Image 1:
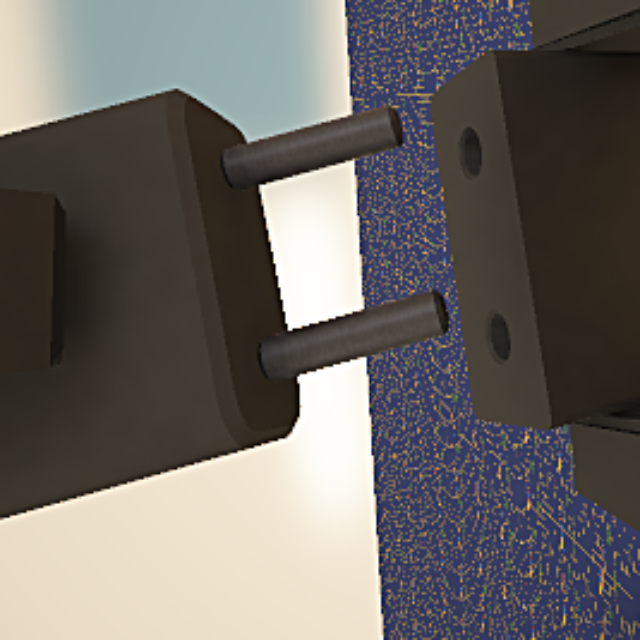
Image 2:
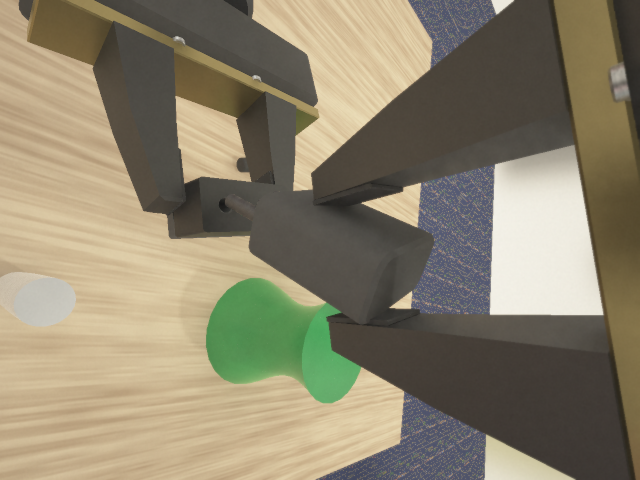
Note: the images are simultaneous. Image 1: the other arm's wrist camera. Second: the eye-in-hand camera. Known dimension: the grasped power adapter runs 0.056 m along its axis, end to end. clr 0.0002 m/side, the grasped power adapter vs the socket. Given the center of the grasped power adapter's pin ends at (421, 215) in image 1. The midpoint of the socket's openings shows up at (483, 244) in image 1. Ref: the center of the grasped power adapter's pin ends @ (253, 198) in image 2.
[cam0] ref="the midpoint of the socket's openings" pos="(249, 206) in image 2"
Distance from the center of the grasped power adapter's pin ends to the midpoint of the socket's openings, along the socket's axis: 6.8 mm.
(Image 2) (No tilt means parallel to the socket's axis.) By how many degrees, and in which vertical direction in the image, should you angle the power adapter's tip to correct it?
30° down
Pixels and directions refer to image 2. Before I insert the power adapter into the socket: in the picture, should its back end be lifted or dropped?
Lifted
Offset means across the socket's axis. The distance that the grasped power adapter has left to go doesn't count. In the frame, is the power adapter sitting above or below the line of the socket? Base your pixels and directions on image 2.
Above
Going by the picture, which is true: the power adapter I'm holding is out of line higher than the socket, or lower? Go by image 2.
higher
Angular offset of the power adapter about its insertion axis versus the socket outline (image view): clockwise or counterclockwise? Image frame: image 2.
counterclockwise
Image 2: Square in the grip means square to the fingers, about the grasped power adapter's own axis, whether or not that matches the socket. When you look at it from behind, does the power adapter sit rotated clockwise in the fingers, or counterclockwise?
counterclockwise
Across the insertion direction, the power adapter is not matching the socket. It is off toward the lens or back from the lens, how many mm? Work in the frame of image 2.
Toward the lens, 3 mm.
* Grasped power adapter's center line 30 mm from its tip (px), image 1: (118, 298)
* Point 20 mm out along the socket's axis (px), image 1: (283, 269)
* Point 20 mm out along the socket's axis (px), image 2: (289, 196)
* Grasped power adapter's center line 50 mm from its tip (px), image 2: (384, 266)
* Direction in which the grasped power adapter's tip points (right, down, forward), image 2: [-0.77, -0.41, 0.49]
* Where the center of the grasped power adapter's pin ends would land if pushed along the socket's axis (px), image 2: (241, 201)
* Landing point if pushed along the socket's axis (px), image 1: (484, 208)
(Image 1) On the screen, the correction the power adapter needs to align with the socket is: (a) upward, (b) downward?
(b) downward
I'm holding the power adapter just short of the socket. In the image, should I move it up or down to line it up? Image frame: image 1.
down
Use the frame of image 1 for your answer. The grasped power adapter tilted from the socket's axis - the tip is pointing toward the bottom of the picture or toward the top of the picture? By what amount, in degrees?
Up, 9°
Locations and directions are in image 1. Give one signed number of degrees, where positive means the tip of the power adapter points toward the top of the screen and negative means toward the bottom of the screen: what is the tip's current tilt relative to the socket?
9
